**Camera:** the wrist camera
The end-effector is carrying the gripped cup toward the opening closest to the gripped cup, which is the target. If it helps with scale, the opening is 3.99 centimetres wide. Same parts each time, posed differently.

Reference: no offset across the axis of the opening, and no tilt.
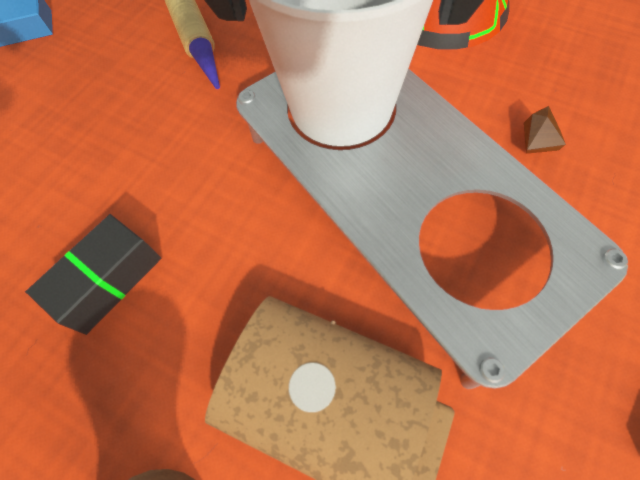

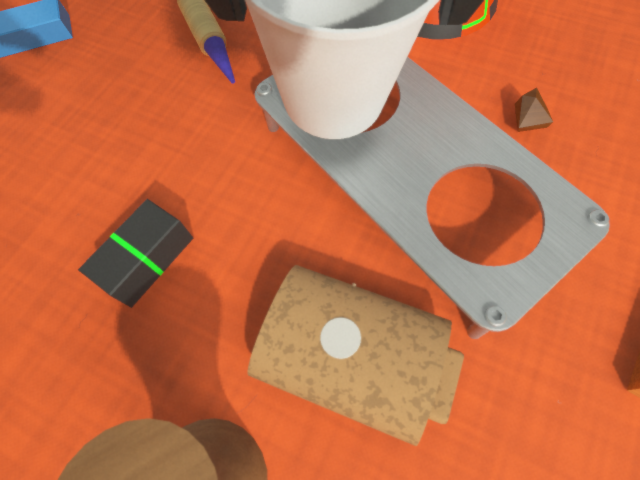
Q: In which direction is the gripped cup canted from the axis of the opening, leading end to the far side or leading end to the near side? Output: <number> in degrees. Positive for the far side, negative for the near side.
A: 6
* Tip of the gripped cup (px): (333, 95)
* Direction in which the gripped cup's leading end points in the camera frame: [-0.02, 0.33, 0.94]
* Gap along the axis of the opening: 1.15 cm

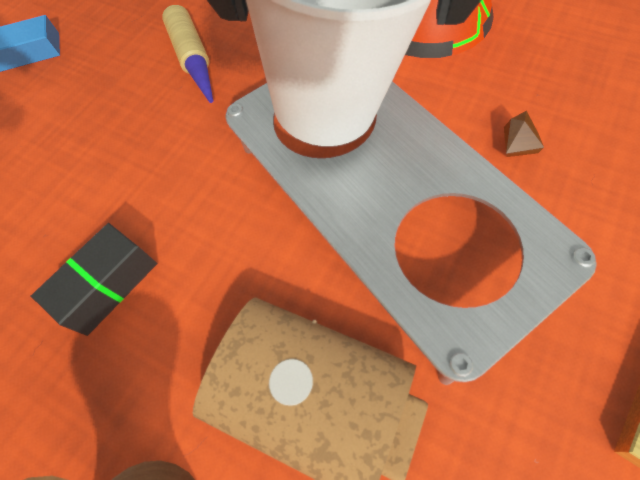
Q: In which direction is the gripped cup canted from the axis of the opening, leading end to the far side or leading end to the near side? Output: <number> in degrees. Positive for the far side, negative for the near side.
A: 1
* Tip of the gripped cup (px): (324, 105)
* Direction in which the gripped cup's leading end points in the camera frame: [-0.08, 0.44, 0.89]
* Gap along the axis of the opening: 0.82 cm

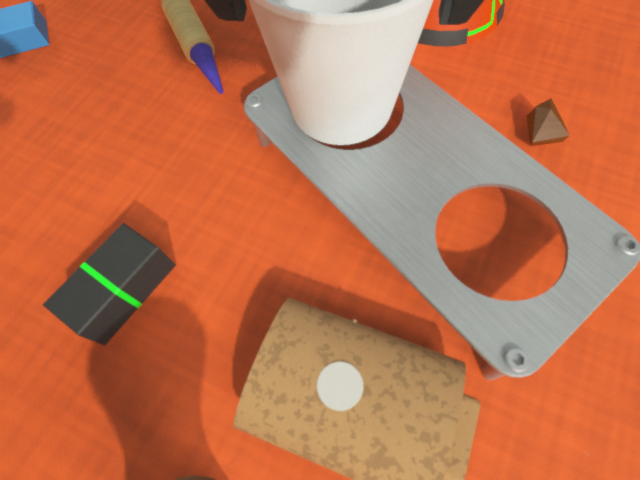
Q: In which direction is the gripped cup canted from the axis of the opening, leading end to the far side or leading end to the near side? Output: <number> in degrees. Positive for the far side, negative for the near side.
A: 1
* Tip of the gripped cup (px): (341, 103)
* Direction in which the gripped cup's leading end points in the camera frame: [0.03, 0.42, 0.91]
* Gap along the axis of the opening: 0.14 cm

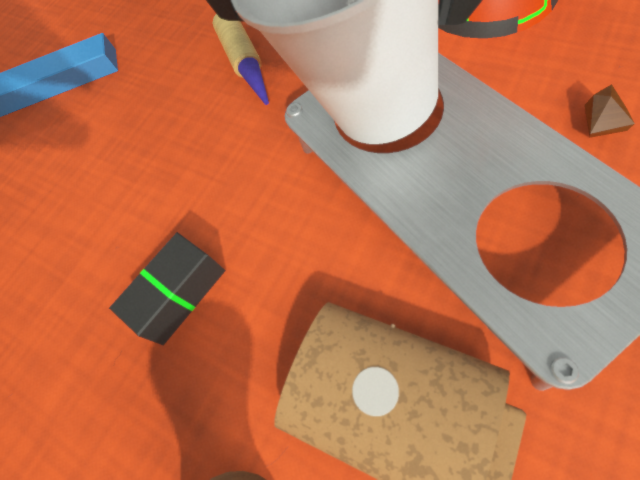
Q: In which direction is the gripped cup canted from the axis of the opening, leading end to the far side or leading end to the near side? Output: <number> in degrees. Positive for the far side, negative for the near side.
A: 0
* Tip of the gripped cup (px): (385, 101)
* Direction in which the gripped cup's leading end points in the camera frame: [0.36, 0.41, 0.84]
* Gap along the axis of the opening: 0.35 cm

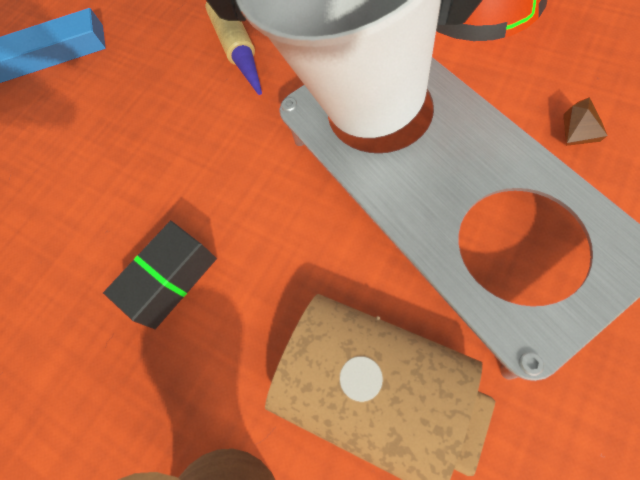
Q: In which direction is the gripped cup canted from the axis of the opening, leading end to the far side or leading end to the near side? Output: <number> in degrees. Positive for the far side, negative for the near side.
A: 5
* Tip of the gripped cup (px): (374, 93)
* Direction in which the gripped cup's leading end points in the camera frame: [0.26, 0.31, 0.92]
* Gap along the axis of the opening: 0.73 cm

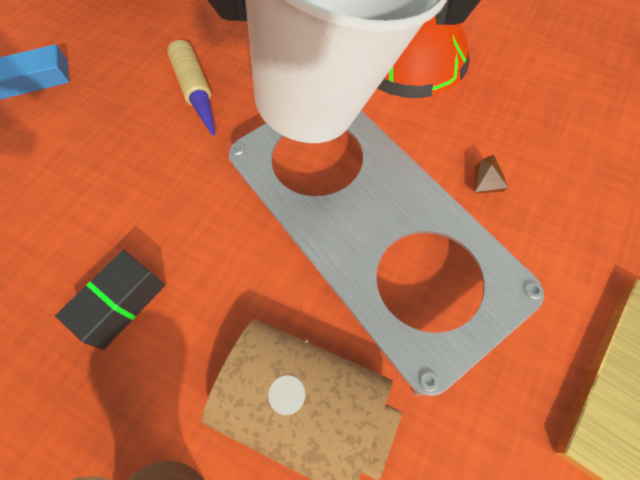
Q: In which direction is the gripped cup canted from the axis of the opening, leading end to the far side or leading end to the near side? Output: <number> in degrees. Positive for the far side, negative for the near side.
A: 3
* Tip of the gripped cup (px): (305, 100)
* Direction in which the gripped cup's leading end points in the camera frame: [-0.24, 0.40, 0.89]
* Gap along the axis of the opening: 3.33 cm

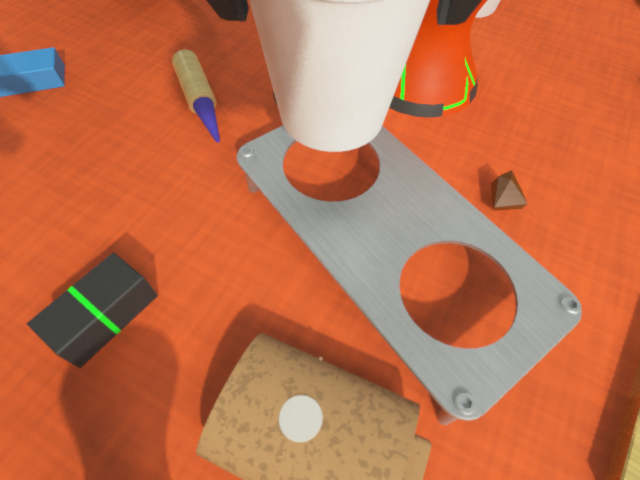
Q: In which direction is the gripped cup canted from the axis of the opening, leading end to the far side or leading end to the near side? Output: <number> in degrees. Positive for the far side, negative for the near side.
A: 0
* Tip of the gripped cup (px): (332, 113)
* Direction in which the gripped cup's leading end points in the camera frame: [-0.03, 0.54, 0.84]
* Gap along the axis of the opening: 2.51 cm
